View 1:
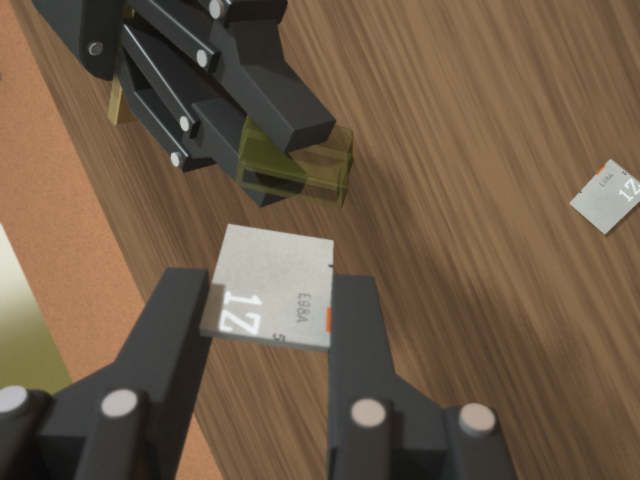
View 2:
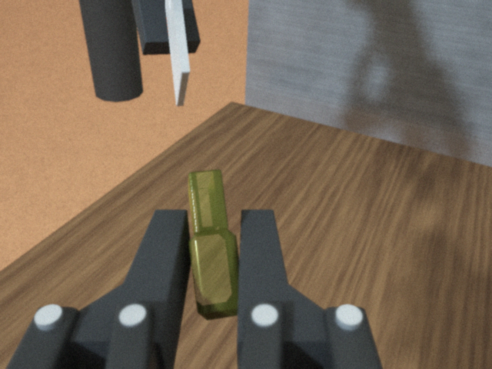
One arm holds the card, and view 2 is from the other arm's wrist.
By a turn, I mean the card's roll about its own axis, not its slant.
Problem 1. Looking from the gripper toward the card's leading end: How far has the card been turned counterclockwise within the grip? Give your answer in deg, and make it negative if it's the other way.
-7.8

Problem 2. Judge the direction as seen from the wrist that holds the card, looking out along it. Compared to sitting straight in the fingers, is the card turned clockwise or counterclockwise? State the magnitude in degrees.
7.8° clockwise

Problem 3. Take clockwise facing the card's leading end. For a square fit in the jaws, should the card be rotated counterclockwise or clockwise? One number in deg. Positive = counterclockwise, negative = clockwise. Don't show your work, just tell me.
-7.8
